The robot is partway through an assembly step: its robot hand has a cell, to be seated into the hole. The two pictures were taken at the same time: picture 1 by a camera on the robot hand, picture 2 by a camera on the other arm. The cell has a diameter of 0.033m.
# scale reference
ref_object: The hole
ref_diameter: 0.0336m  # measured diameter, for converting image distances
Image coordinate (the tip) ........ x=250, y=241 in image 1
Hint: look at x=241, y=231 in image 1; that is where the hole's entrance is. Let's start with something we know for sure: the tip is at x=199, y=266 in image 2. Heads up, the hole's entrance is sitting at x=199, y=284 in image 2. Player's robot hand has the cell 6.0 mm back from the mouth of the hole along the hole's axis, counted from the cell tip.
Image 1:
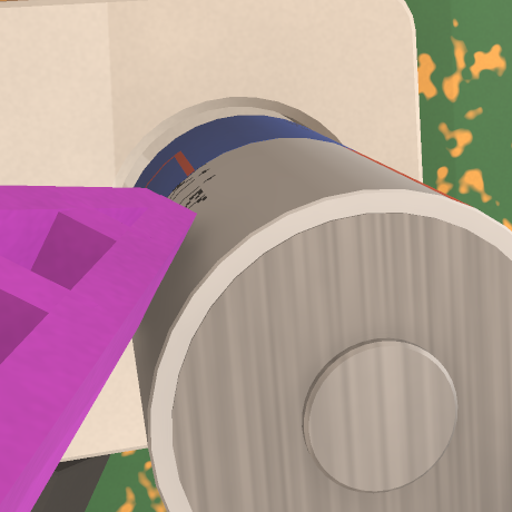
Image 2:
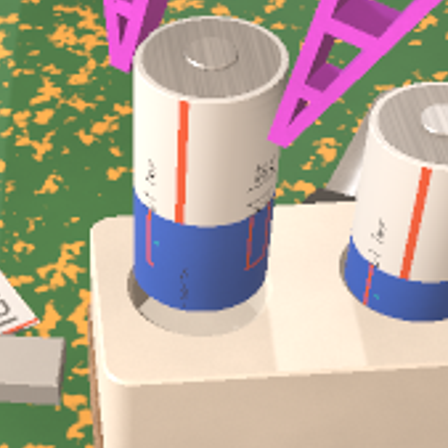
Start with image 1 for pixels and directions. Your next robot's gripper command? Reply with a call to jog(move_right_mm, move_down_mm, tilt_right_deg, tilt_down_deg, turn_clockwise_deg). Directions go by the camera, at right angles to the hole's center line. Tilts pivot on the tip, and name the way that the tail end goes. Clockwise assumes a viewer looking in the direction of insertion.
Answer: jog(-0.2, -0.1, 0, 0, 0)
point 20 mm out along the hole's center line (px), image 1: x=267, y=264
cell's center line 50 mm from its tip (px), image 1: x=342, y=364
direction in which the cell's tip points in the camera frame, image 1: [-0.27, -0.18, 0.95]
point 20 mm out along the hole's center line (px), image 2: x=202, y=224
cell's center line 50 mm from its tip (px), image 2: x=208, y=99
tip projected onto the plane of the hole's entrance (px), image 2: x=198, y=284
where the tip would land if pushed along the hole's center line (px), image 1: x=243, y=232
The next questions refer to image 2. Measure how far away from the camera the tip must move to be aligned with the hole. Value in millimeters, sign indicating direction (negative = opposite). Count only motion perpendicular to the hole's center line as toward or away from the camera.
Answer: -0.1
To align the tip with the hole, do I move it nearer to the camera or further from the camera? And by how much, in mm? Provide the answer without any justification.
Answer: nearer, 0.1 mm
